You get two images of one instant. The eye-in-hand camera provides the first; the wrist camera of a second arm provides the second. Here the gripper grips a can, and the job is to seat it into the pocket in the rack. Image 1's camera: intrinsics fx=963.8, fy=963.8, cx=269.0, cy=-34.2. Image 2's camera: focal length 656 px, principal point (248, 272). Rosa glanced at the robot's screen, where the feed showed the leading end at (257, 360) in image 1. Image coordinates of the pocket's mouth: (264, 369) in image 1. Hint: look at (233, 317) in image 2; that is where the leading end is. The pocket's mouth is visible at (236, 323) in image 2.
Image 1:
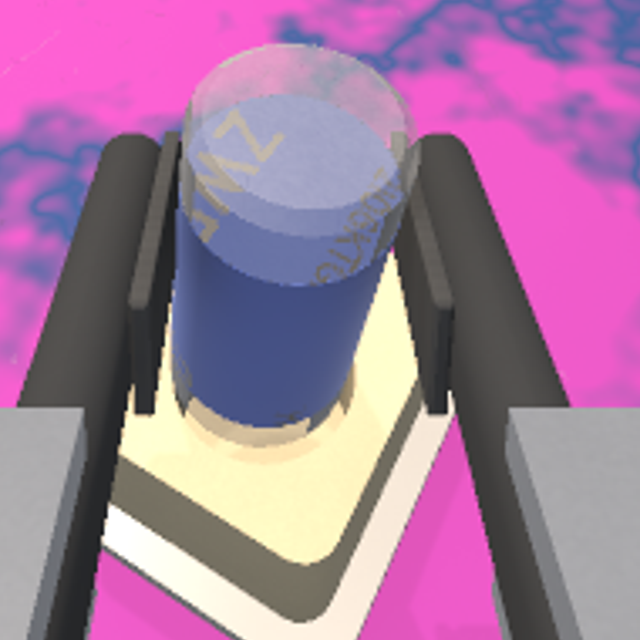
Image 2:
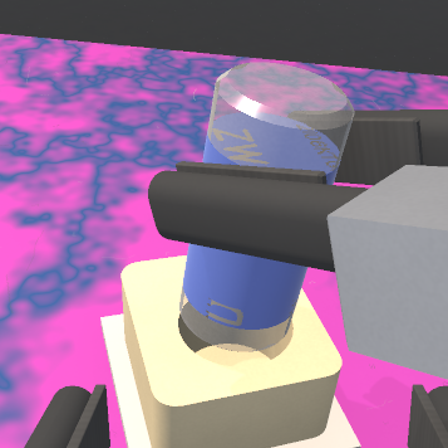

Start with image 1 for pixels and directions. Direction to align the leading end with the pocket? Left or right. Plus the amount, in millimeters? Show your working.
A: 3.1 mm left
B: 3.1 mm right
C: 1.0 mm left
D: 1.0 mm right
Leading end at (257, 360), pocket at (264, 369)
Gap along the axis ≈ 2.7 mm
Pushed straight in, it lands at (257, 369)
Its miss has a component of 6.4 px left
Scale that way ≈ 6.35 px/mm
Offset = 6.4 / 6.35 = 1.0 mm
So: D
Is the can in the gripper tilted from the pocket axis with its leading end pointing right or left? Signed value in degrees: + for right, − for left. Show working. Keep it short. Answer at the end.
Leading end at (257, 360)
50 mm back along its center line: (294, 171)
If it were straight, that would be at (254, 151)
The difference has a component of 39.7 px right
At about 8.21 px/mm, that's 39.7 / 8.21 = 4.8 mm
Its top leans asin(4.8 / 50) = 6° that way, so its leading end points left
So: -6
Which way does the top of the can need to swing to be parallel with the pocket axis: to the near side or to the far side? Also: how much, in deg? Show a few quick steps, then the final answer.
Leading end at (257, 360)
50 mm back along its center line: (294, 171)
If it were straight, that would be at (254, 151)
The difference has a component of 19.2 px to the near side
At about 6.49 px/mm, that's 19.2 / 6.49 = 3.0 mm
Its top leans asin(3.0 / 50) = 3° that way, so its leading end points to the far side
So: 3 degrees to the far side
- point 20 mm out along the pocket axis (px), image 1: (263, 299)
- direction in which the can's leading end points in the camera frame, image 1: [-0.10, 0.73, 0.67]
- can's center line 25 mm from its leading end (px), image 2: (253, 234)
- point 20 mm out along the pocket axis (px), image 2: (241, 260)
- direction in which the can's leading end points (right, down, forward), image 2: [-0.19, 0.78, 0.60]
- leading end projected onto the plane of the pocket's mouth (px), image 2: (233, 325)
